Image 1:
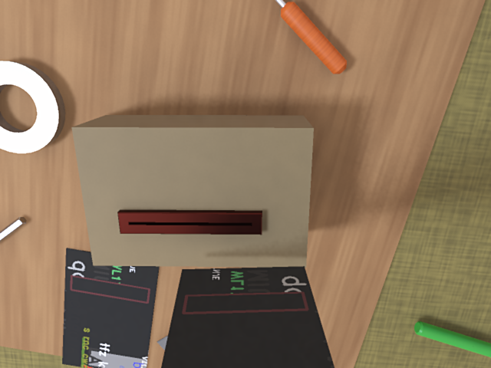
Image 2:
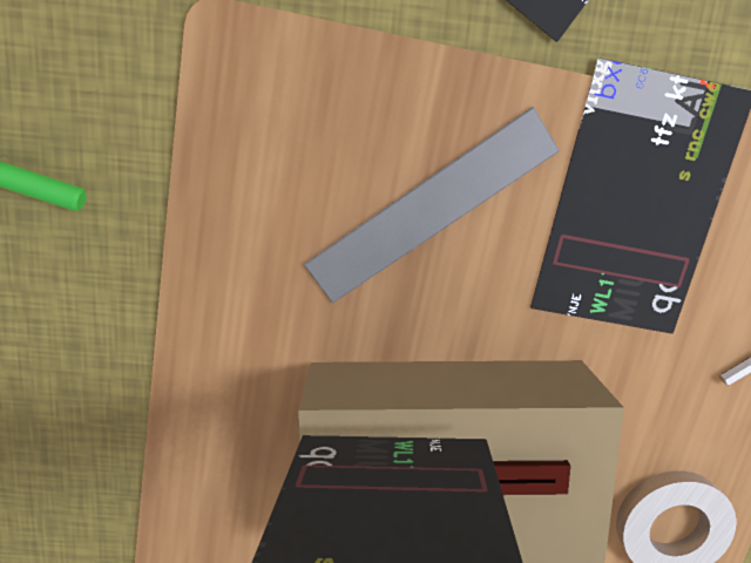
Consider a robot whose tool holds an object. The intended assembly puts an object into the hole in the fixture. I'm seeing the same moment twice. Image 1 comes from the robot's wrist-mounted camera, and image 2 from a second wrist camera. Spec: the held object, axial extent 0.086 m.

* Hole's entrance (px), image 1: [190, 223]
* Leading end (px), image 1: [243, 268]
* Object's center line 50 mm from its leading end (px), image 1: [247, 361]
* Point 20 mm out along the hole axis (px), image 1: [181, 245]
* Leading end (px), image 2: [393, 438]
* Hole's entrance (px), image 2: [468, 482]
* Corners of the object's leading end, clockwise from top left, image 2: [307, 435], [481, 438], [481, 441], [307, 437]
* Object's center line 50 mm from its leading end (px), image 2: [388, 548]
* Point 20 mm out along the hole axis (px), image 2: [480, 525]
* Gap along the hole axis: 5.4 mm
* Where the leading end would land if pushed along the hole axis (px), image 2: [393, 428]
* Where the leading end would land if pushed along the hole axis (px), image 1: [244, 262]
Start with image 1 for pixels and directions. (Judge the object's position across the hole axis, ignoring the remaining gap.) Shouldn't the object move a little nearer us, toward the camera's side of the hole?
Yes
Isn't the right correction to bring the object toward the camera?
Yes
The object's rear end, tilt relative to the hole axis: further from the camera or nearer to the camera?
Further
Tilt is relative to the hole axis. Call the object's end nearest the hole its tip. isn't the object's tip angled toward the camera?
yes
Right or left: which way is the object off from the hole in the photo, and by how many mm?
Right, 27.3 mm
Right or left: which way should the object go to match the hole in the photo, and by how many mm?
Left, 27.3 mm
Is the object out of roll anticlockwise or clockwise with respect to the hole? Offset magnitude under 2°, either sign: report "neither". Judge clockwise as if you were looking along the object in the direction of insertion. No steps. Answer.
neither
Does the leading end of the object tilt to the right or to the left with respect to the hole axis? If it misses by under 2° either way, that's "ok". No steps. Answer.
Left
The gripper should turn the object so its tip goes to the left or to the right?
So the tip goes to the right.
